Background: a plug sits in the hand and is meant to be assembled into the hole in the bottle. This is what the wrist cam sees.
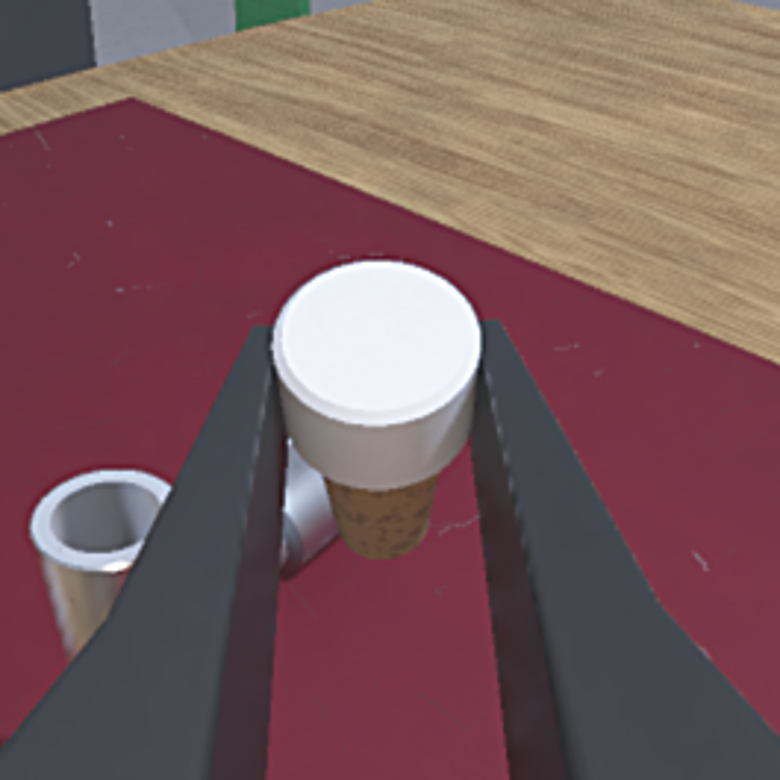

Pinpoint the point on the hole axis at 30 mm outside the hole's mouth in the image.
(69, 326)

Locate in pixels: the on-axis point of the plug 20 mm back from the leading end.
(379, 434)

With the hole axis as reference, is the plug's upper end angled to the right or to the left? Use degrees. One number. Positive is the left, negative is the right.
4

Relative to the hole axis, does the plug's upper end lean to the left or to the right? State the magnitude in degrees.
4° left

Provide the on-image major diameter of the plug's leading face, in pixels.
92

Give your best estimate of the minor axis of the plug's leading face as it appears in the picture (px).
80

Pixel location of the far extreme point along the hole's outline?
(107, 481)

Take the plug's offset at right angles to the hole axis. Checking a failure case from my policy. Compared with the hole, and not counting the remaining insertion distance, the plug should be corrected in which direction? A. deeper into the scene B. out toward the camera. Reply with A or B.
A

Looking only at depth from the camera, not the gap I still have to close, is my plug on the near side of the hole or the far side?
It's on the near side.

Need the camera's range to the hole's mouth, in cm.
15.1 cm

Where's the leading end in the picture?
(382, 519)

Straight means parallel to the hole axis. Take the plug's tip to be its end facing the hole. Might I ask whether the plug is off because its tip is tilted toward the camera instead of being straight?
No

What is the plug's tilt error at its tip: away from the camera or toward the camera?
The tip is off by 21° away from the camera.

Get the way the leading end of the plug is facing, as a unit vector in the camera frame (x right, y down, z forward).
[0.03, 0.69, 0.72]

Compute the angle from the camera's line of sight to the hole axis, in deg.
51

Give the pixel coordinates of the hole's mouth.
(105, 515)
